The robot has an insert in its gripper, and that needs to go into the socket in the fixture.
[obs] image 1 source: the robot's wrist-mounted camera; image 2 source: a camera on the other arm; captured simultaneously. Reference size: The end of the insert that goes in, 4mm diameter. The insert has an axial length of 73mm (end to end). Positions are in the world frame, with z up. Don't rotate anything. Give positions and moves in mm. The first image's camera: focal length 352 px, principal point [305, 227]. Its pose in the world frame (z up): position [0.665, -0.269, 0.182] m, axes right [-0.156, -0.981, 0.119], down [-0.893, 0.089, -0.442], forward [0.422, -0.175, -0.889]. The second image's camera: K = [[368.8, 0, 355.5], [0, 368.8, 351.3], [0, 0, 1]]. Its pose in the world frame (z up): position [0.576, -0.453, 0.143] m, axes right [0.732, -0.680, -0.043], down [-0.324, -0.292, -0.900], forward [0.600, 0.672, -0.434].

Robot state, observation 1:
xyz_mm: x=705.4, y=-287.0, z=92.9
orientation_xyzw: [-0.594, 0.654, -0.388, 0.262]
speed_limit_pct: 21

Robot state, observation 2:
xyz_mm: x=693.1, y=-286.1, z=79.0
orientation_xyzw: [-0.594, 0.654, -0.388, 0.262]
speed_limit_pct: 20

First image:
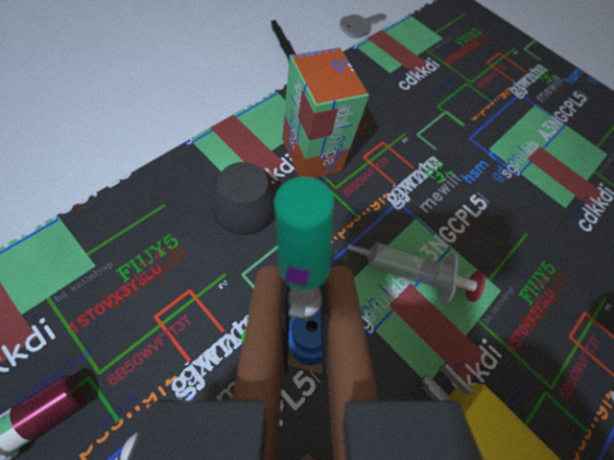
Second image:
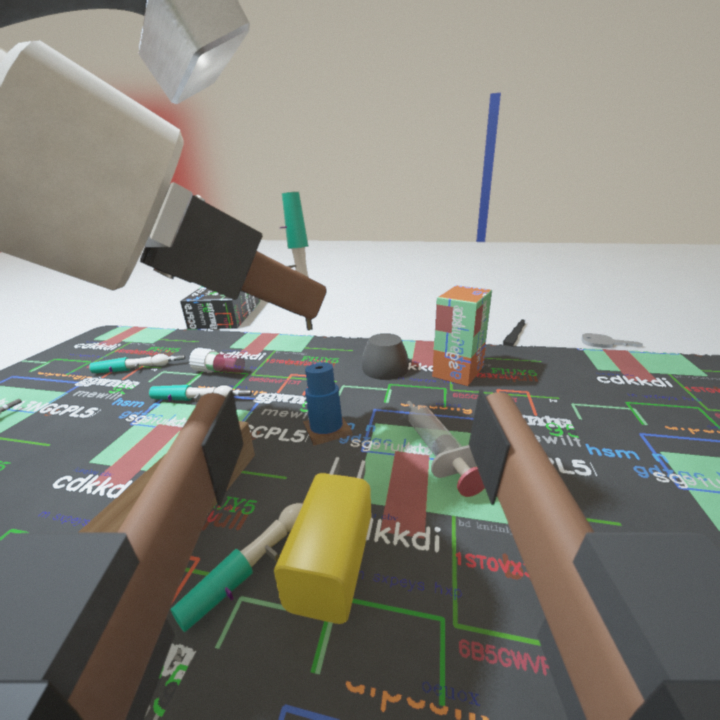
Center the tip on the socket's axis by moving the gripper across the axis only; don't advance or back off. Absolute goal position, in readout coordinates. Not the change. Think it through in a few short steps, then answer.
Now at x=693.1, y=-286.1, z=79.0
Move by x=1.0, y=-2.7, z=0.3
x: 693.1 + 1.0 = 694.1
y: -286.1 - 2.7 = -288.8
z: 79.0 + 0.3 = 79.3
Final answer: x=694.1, y=-288.8, z=79.3
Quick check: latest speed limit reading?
20%
